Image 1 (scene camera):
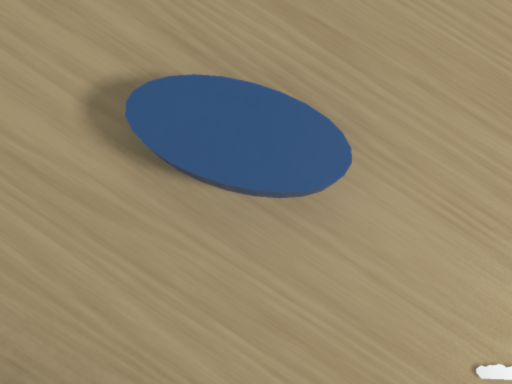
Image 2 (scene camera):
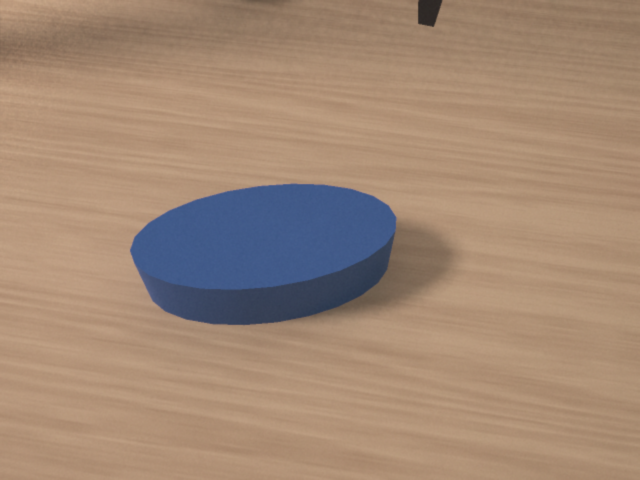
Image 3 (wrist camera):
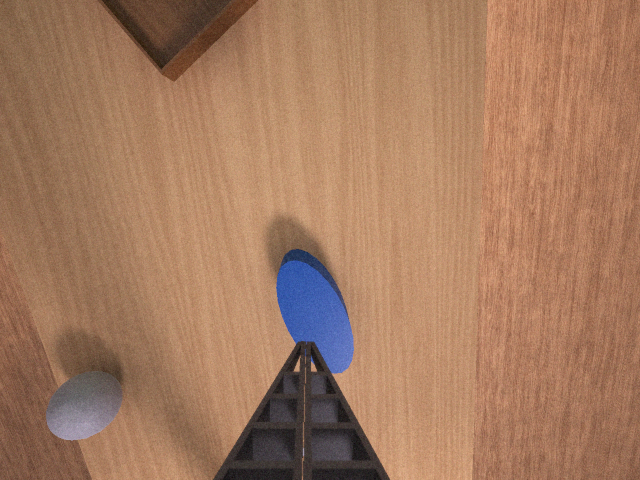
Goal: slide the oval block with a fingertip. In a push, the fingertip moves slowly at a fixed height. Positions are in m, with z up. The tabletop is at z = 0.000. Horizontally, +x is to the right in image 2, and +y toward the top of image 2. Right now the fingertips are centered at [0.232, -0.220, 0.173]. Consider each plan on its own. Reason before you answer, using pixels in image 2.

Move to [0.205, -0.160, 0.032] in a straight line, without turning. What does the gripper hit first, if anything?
Path of the gripper's tip: [428, 17] to [327, 162]
Height above the table: 0.173 m to 0.032 m
Nothing is in the way.
Answer: Nothing

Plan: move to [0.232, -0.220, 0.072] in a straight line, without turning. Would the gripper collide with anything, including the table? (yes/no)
Path of the gripper's tip: [428, 17] to [391, 208]
Height above the table: 0.173 m to 0.072 m
Nothing is in the way.
Answer: no

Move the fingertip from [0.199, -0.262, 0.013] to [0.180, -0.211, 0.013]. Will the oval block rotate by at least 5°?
Center of mass: [268, 254]
Path: [315, 346] to [281, 256]
Looking along the push, its line passes 0.007 m right of the center of mass.
Pushing on the right turns it counterclockwise.
Answer: Yes.
